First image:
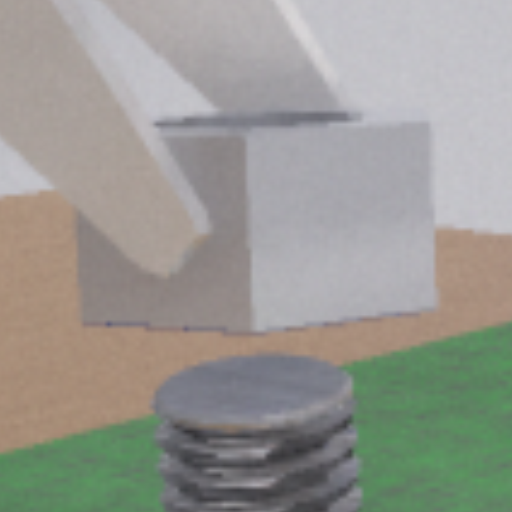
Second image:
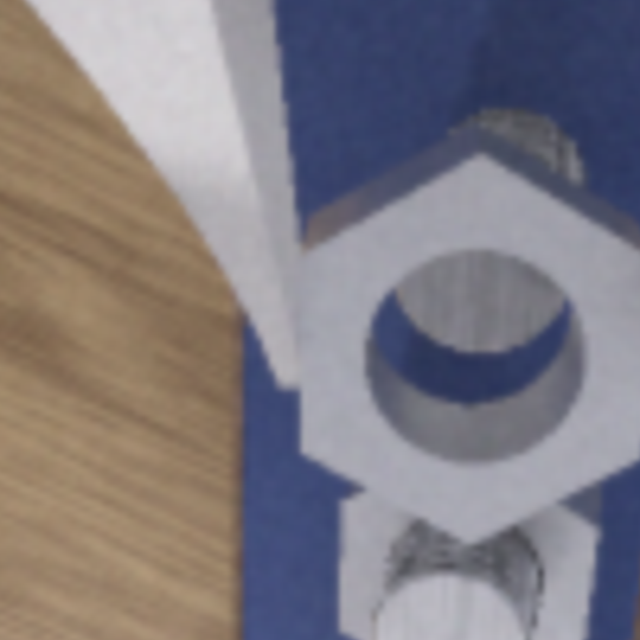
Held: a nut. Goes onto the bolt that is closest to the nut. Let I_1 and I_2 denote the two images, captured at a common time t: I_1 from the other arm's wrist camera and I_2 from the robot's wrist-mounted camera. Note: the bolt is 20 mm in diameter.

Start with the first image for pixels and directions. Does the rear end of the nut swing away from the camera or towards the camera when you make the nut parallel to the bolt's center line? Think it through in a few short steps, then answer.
If it were straight, the nut would be seen about 73° from end-on
It's seen about 81° from end-on
Its rear end leans 81 - 73 = 8° away from the camera, so its leading end points towards the camera
Answer: towards
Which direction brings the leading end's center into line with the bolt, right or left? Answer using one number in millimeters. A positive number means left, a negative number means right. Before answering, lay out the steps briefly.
Leading end at [263, 302], bolt at [252, 384]
Gap along the axis ≈ 8.3 mm
Pushed straight on, it lands at [269, 386]
Its miss has a component of 16.5 px right
Scale that way ≈ 10.46 px/mm
Offset = 16.5 / 10.46 = 1.6 mm
Answer: 1.6
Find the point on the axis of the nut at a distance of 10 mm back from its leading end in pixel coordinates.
[258, 195]
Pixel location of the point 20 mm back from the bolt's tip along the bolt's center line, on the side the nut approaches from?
[236, 179]
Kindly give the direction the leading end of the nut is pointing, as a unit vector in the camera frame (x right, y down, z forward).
[0.04, 0.99, 0.14]
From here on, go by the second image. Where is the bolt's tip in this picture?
[479, 266]
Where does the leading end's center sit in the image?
[470, 309]
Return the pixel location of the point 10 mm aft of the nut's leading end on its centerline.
[473, 338]
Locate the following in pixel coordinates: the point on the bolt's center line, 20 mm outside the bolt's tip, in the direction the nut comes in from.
[457, 329]
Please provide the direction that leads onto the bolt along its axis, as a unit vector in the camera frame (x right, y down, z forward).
[0.13, -0.48, 0.87]
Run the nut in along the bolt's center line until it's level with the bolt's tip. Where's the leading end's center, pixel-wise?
[479, 284]
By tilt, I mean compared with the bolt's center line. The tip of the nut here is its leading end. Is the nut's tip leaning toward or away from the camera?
It's leaning away from the camera.
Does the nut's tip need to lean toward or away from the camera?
It needs to lean toward the camera.
